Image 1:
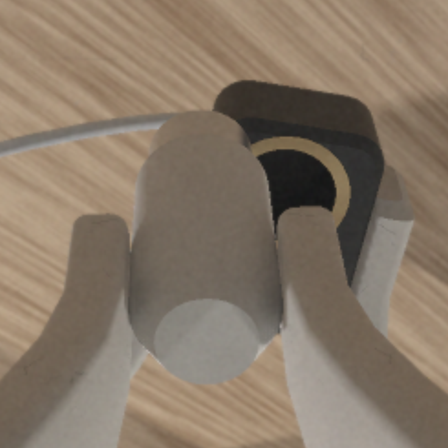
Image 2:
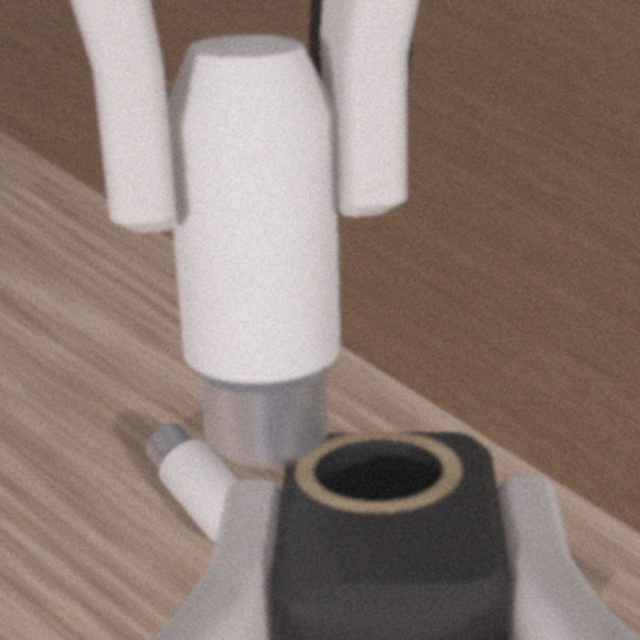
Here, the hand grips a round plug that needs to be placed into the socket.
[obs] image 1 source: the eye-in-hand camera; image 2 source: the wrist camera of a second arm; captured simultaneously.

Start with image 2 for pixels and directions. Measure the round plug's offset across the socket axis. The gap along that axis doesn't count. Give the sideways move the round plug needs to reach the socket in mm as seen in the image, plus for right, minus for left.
+14 mm
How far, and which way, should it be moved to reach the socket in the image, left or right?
14 mm right
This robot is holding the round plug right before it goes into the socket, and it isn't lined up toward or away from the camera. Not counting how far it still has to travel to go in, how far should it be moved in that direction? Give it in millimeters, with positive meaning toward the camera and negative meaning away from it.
+7 mm
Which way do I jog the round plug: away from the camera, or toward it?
toward
